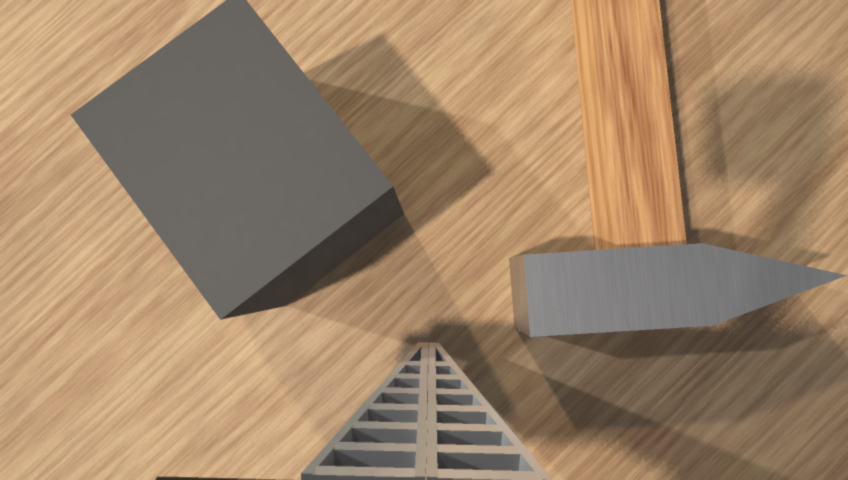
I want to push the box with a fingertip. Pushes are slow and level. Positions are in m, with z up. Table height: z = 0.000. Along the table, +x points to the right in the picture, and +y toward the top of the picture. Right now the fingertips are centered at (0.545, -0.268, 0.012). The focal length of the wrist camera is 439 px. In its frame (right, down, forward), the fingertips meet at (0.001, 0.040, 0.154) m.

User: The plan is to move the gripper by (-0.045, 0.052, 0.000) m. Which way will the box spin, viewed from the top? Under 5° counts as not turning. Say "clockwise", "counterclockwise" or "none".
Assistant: none
